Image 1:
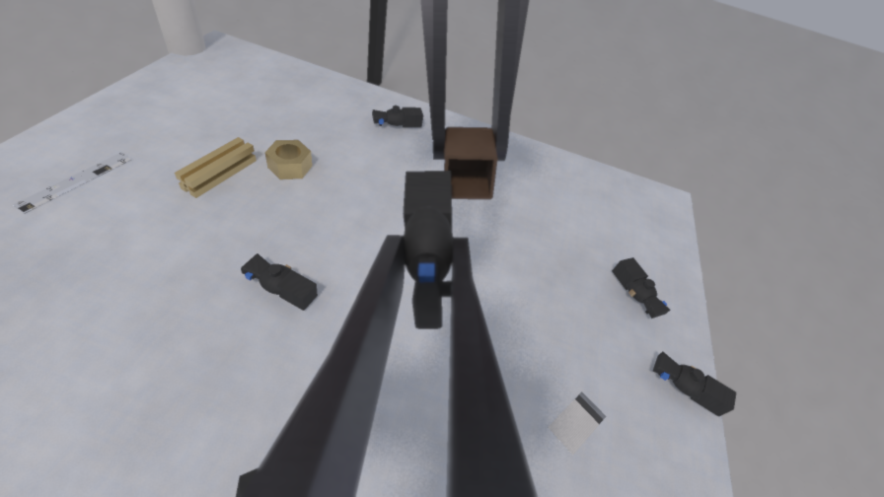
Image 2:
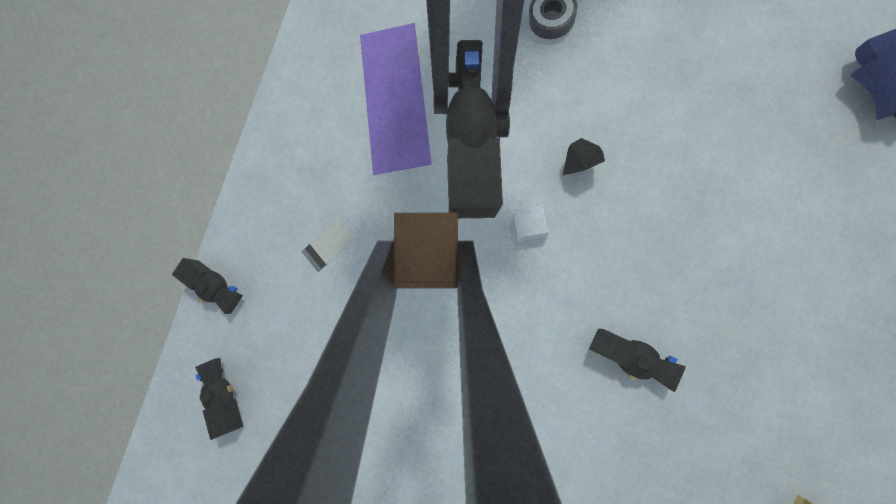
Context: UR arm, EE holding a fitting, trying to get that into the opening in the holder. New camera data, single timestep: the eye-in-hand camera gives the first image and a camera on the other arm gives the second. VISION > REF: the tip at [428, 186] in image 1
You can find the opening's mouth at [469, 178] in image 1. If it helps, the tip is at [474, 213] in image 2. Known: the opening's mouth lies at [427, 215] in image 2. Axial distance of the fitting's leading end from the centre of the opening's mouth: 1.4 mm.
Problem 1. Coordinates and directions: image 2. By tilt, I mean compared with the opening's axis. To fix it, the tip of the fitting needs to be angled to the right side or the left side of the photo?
It needs to be angled to the left side.
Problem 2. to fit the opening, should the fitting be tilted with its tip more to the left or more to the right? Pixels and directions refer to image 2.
left
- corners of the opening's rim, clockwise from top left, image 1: [448, 158], [493, 159], [489, 197], [447, 196]
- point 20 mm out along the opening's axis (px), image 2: [427, 158]
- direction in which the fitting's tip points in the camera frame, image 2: [0.03, 0.99, -0.14]
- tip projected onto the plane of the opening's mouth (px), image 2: [474, 217]
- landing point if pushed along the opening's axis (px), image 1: [428, 185]
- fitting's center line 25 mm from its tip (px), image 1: [428, 232]
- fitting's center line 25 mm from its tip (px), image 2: [471, 145]
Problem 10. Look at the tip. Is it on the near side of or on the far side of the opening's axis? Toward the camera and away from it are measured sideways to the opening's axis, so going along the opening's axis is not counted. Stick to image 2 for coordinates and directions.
far side
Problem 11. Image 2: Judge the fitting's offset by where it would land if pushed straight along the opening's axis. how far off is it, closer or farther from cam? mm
farther, 3.6 mm
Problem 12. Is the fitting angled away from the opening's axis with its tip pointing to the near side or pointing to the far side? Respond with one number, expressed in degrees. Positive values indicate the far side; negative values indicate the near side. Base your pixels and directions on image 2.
-7
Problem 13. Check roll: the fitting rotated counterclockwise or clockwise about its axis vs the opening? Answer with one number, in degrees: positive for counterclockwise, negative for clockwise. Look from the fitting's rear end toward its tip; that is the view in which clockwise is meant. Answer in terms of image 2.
2
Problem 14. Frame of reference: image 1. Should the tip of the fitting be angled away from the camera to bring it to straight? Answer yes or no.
yes
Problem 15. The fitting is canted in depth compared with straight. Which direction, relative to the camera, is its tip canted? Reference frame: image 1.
Toward the camera
